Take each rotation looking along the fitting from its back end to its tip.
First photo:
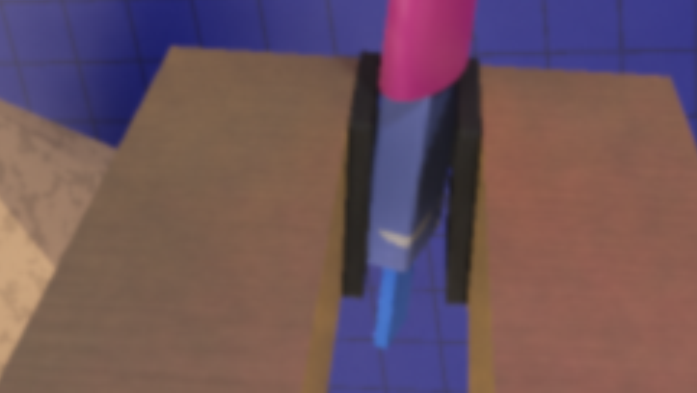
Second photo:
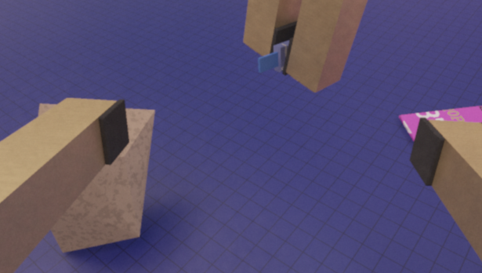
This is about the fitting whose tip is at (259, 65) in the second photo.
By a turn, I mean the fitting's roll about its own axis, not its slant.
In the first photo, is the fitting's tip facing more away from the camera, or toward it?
Away

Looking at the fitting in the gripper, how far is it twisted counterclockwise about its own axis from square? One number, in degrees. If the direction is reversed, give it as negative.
-16

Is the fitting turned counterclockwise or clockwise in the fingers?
Clockwise
